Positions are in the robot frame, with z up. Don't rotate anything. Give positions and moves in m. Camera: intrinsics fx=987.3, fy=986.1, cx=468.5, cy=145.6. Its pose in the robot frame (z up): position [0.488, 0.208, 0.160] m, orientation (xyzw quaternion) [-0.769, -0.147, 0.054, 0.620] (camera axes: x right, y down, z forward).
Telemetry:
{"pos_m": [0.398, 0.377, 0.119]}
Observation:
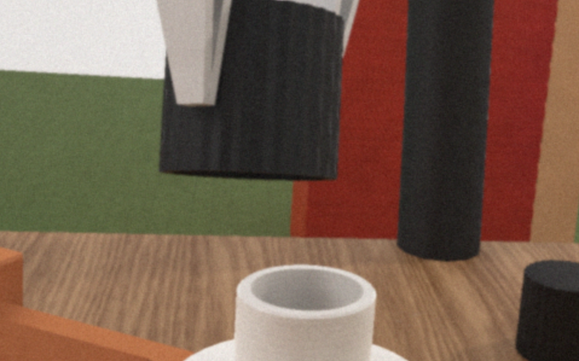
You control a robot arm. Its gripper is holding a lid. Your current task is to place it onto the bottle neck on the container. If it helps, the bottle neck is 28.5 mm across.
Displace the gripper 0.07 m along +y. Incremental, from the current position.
[0.000, 0.070, 0.000]
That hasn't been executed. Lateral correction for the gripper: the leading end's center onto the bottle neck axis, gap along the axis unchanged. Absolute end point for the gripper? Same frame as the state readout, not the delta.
[0.406, 0.388, 0.119]
